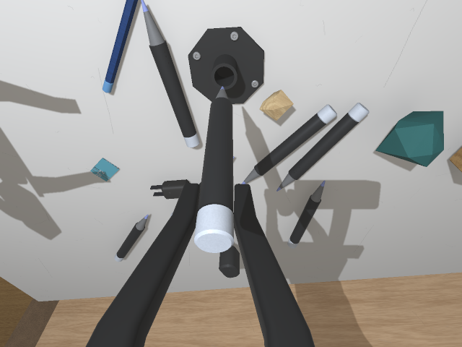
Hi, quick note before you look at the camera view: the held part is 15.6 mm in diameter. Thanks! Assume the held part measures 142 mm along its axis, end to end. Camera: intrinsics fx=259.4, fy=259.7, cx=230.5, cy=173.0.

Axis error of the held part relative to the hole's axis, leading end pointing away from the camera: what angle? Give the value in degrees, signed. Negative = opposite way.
-1
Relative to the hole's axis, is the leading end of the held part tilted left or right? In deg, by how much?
2° left
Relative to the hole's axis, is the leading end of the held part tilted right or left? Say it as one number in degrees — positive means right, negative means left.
-2
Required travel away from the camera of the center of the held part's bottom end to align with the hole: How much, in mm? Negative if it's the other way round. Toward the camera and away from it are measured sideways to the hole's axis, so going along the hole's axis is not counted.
1.0
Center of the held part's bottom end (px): (222, 87)
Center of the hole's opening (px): (224, 76)
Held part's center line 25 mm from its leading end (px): (221, 102)
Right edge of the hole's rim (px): (234, 78)
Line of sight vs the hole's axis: 20°
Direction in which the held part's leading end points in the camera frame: [0.00, -0.67, 0.74]
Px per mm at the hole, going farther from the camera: 1.1
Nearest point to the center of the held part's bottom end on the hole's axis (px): (222, 88)
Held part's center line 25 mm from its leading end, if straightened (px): (220, 101)
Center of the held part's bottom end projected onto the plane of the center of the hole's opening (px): (224, 75)
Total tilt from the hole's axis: 2°
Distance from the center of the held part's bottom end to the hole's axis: 1.0 mm
